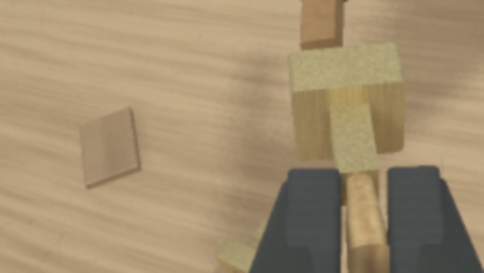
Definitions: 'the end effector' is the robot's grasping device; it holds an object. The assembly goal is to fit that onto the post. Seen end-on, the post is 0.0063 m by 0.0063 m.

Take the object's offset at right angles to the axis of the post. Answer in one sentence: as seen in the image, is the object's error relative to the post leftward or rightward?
Its error is rightward.
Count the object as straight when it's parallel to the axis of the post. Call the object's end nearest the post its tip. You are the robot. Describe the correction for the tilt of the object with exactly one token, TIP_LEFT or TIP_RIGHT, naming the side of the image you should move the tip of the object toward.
TIP_RIGHT
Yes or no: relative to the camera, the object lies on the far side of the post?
No
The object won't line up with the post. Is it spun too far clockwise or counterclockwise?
It's spun 12° too far clockwise.
